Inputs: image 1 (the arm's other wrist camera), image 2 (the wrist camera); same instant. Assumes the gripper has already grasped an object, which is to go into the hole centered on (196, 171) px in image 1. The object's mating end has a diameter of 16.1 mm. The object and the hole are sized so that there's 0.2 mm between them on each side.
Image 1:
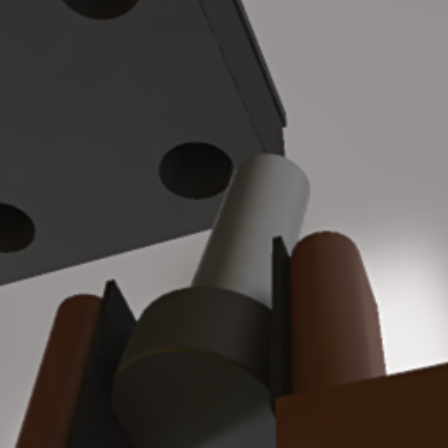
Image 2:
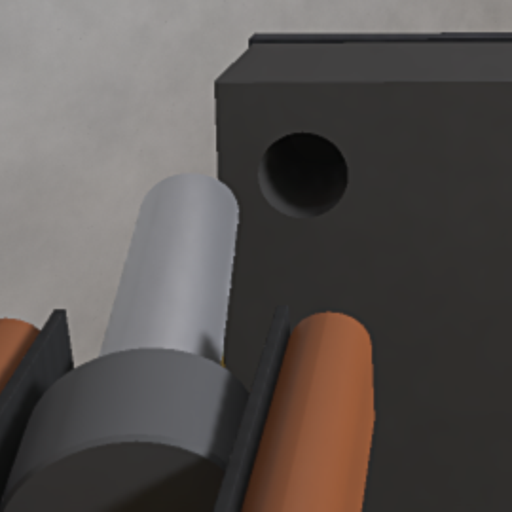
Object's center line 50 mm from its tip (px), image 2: (146, 433)
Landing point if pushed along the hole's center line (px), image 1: (269, 145)
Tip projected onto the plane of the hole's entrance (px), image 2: (209, 182)
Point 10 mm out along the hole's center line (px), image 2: (293, 195)
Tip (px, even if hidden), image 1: (272, 183)
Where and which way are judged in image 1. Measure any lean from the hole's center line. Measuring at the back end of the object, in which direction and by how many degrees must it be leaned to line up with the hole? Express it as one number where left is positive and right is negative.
-13°
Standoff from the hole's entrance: 11.9 mm
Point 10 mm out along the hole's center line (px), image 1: (195, 202)
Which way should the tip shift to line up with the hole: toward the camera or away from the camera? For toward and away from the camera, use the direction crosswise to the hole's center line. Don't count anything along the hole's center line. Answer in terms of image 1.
Away
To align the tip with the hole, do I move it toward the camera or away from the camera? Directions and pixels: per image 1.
Away
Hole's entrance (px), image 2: (303, 175)
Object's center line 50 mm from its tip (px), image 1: (218, 350)
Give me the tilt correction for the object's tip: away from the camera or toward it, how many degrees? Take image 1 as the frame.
Toward the camera, 9°
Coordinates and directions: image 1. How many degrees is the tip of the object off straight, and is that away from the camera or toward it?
9°, away from the camera
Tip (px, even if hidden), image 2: (190, 207)
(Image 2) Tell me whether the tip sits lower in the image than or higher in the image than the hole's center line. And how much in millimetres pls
Lower, 1.1 mm
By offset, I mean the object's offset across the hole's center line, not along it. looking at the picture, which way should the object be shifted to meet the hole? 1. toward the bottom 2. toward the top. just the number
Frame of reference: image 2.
2
